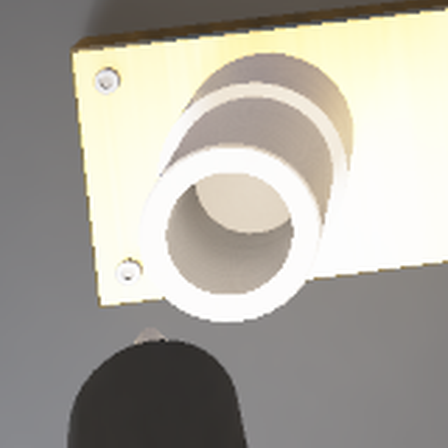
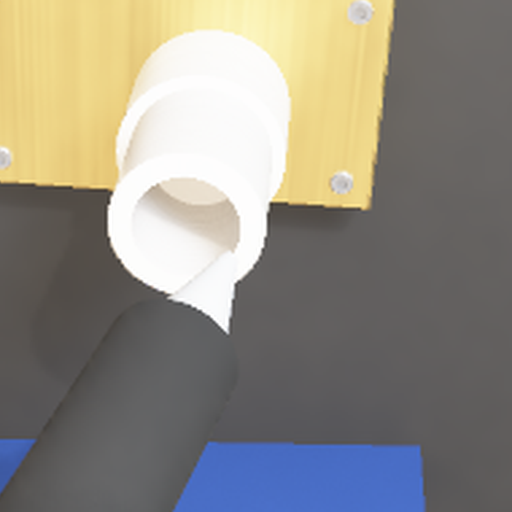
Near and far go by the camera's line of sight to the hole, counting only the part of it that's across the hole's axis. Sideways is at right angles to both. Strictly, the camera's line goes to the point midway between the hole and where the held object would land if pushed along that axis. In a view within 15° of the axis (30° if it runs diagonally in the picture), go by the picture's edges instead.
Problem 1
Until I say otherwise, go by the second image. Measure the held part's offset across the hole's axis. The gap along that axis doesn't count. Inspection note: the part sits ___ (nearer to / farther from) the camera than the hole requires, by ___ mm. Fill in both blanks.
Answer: Nearer to, 5.9 mm
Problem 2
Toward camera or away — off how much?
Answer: 5.9 mm toward the camera.
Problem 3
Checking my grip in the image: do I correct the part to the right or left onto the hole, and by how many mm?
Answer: Left, 6.8 mm
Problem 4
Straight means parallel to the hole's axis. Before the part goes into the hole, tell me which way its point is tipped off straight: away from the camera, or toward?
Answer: Toward
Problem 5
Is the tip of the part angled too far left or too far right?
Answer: Too far right
